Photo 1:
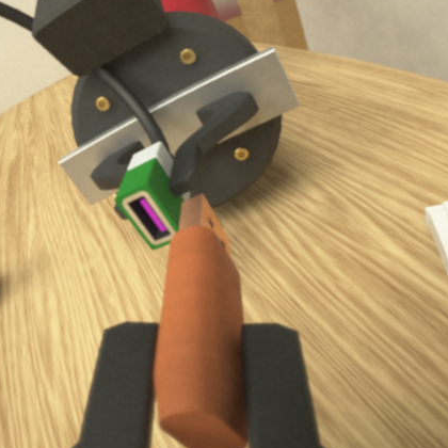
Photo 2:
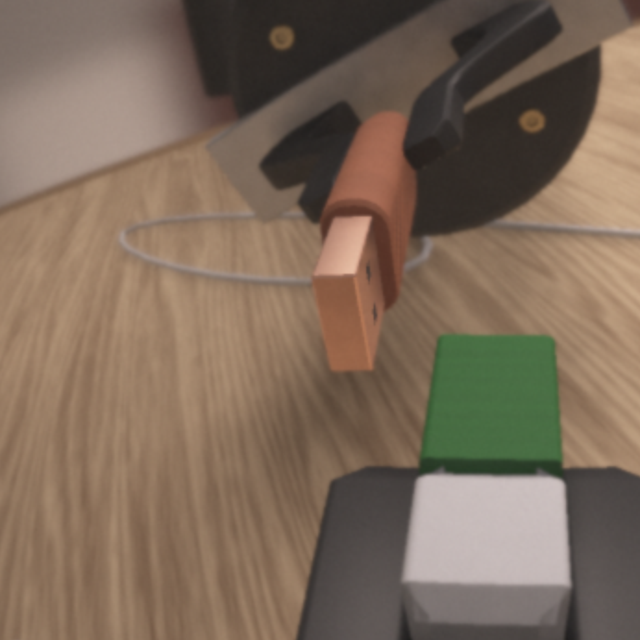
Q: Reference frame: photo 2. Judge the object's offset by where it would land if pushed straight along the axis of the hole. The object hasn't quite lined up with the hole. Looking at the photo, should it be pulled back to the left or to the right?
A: It should be pulled back to the right.
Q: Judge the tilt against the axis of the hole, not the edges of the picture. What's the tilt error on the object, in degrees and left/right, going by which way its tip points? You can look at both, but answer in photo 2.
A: 2.8° right
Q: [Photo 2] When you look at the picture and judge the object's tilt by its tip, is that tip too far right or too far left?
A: The tip is too far right.
